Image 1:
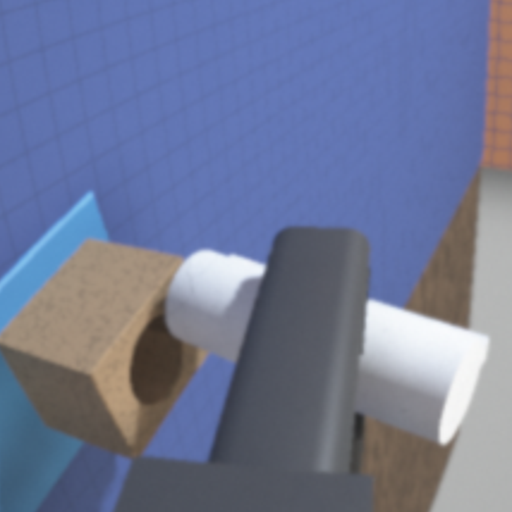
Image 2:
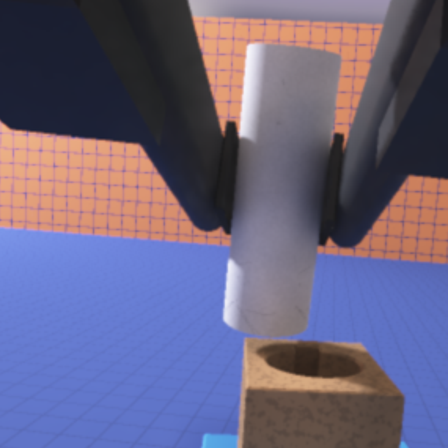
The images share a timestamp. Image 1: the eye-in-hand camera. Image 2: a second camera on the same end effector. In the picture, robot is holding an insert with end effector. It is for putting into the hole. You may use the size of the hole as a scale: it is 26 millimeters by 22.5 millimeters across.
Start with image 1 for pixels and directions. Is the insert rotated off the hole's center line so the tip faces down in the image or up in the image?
Up
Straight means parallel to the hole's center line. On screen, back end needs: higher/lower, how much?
Higher, 7°
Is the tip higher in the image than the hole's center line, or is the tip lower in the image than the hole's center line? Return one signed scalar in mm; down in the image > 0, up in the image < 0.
-17
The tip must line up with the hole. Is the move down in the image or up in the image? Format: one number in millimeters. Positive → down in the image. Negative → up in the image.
17
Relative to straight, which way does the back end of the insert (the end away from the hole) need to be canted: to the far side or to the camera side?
Far side
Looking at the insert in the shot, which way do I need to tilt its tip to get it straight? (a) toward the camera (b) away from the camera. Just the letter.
a
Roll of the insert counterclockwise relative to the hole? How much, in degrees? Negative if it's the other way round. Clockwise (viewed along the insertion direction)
-6
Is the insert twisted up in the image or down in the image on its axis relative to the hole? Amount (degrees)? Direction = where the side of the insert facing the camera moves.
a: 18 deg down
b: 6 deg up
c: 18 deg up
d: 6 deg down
b
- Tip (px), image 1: (196,295)
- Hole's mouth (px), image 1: (159,360)
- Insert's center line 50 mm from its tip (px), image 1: (391,367)
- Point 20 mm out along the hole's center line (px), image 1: (232,380)
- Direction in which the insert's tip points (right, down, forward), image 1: [-0.88, -0.26, 0.40]
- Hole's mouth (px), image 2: (313,361)
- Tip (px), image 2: (265,320)
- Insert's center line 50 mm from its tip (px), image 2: (287,120)
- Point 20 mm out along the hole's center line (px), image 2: (320,277)
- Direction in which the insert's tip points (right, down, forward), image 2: [-0.11, 0.96, 0.24]
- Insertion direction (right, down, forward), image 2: [-0.07, 0.99, 0.10]
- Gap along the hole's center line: 6 mm
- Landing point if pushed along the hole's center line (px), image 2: (264,344)
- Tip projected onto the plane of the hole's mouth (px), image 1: (174,290)
